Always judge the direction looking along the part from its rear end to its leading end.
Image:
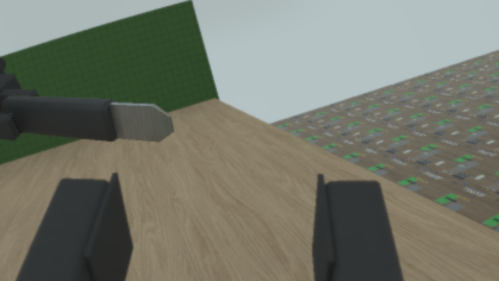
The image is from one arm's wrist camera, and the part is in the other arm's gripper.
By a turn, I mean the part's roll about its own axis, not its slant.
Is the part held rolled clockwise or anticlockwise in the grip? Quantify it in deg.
anticlockwise, 15 deg

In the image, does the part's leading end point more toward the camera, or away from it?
toward
